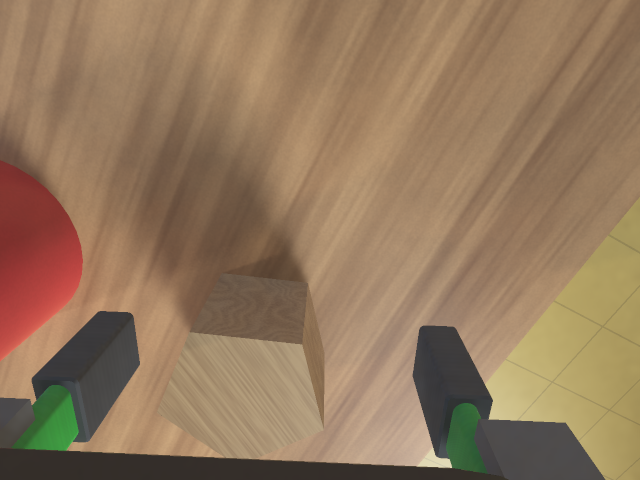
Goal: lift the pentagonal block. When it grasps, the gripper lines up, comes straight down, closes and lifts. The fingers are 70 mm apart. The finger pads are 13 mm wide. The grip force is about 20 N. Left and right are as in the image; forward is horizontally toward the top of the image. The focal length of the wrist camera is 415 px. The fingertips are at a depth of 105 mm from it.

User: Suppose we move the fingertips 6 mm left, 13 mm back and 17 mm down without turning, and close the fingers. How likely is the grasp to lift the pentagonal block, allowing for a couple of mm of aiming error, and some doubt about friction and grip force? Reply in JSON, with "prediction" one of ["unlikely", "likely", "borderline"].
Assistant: {"prediction": "likely"}

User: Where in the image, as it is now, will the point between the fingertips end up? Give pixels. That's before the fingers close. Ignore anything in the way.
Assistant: (266, 349)

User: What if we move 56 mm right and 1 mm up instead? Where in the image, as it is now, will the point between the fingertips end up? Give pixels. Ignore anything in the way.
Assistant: (501, 350)

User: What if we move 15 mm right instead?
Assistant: (334, 346)

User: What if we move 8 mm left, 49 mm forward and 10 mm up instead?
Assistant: (217, 154)

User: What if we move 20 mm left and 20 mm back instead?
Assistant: (204, 408)
